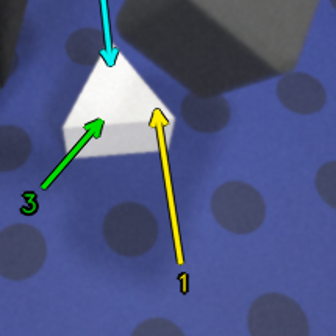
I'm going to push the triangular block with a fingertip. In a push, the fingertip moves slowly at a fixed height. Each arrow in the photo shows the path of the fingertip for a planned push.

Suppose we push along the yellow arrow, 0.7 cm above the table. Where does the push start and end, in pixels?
From [180, 262] to [157, 111]

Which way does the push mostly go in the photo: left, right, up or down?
up

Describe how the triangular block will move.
It slides, and turns counterclockwise by about 60° (seen from above).
